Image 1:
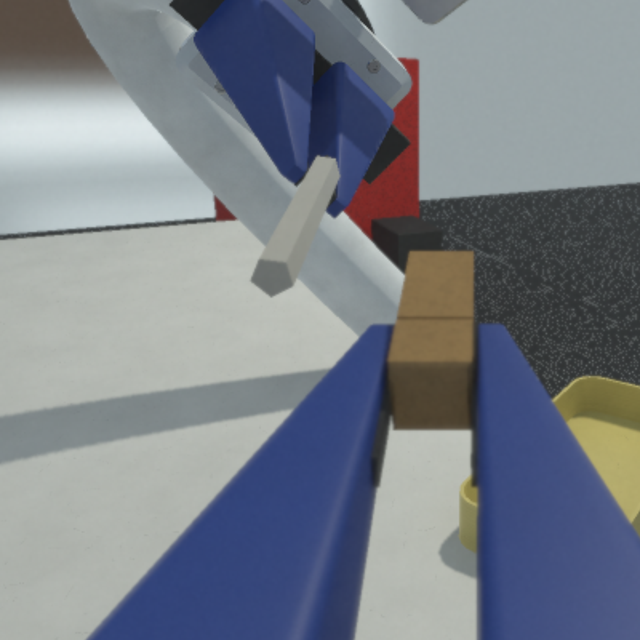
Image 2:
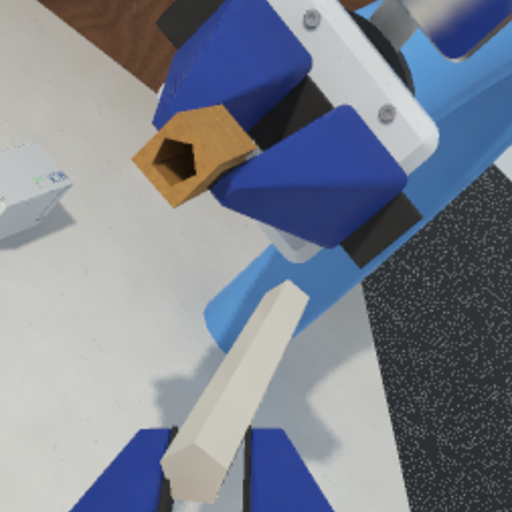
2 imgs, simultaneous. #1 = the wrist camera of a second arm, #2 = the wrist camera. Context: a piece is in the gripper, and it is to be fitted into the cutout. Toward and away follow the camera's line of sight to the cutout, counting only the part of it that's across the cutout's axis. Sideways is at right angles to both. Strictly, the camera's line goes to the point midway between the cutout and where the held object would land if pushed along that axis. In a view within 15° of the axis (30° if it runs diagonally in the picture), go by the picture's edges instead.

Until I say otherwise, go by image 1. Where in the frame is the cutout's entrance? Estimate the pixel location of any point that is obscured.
[442, 281]

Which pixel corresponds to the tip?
[272, 277]

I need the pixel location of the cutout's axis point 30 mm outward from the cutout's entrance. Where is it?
[448, 215]

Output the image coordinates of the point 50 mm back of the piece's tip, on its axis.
[315, 189]

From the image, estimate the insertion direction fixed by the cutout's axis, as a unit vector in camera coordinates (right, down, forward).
[0.00, 0.49, -0.87]

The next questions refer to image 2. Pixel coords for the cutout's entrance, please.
[175, 161]

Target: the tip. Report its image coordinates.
[287, 302]

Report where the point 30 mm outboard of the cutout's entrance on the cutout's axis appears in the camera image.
[118, 181]

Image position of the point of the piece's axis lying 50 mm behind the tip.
[225, 416]

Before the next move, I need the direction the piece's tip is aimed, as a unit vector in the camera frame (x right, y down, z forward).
[0.20, -0.43, 0.88]

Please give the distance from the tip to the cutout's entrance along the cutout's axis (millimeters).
2.3 mm

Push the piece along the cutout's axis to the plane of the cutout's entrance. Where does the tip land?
[289, 299]

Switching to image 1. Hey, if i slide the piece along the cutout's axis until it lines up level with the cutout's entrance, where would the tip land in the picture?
[268, 283]

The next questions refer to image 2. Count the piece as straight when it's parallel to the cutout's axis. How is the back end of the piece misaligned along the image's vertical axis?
Tilted down

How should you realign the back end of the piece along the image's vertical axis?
Tilt it up

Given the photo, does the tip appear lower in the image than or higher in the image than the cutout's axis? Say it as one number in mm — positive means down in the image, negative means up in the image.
22.3

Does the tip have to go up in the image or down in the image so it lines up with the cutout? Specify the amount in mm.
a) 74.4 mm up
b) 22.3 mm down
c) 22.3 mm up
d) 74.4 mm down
c

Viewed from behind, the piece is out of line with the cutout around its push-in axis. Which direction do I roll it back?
Counterclockwise

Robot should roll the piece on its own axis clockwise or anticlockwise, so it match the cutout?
anticlockwise

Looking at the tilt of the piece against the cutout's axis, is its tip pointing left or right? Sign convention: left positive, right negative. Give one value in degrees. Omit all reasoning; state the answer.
0

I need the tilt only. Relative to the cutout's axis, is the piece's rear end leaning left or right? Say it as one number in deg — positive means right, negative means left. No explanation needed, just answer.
0

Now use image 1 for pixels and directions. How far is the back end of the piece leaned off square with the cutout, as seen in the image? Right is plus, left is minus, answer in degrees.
-2°

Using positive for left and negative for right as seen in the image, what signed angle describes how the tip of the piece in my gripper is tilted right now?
-2°

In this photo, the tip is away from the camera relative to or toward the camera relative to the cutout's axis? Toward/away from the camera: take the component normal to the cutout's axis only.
away

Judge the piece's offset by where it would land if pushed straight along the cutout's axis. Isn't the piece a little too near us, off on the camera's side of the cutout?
No
